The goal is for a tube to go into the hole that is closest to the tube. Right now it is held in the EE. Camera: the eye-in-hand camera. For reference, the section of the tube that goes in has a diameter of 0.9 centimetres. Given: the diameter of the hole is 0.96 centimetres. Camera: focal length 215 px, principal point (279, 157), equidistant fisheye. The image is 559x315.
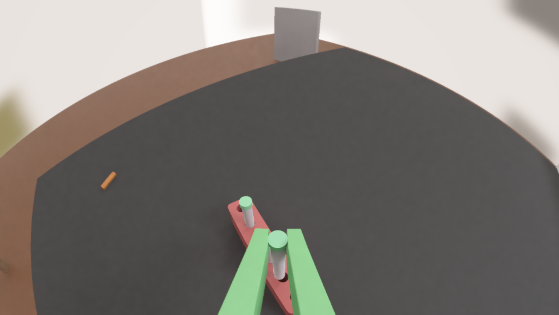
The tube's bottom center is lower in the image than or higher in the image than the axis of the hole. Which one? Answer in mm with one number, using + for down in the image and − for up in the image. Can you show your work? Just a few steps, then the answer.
Bottom at (279, 274), hole at (282, 277)
Gap along the axis ≈ 9.2 mm
Pushed straight in, it lands at (279, 277)
Its miss has a component of 0.5 px down in the image
Scale that way ≈ 1.09 px/mm
Offset = 0.5 / 1.09 = 0.5 mm
=> 0.5

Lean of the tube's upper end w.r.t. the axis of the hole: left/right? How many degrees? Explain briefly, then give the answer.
Bottom at (279, 274)
50 mm back along its center line: (278, 251)
If it were straight, that would be at (280, 253)
The difference has a component of 1.9 px left
At about 1.65 px/mm, that's 1.9 / 1.65 = 1.2 mm
Its upper end leans asin(1.2 / 50) = 1° that way, so its bottom points right
=> 1 degree left

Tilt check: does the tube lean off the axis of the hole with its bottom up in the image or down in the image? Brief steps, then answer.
Bottom at (279, 274)
50 mm back along its center line: (278, 251)
If it were straight, that would be at (280, 253)
The difference has a component of 2.0 px up in the image
At about 1.49 px/mm, that's 2.0 / 1.49 = 1.3 mm
Its upper end leans asin(1.3 / 50) = 1° that way, so its bottom points down in the image
=> Down

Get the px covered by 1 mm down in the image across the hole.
1.1

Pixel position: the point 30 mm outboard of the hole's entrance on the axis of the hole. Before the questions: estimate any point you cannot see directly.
(283, 266)

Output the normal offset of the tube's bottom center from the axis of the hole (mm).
3.0
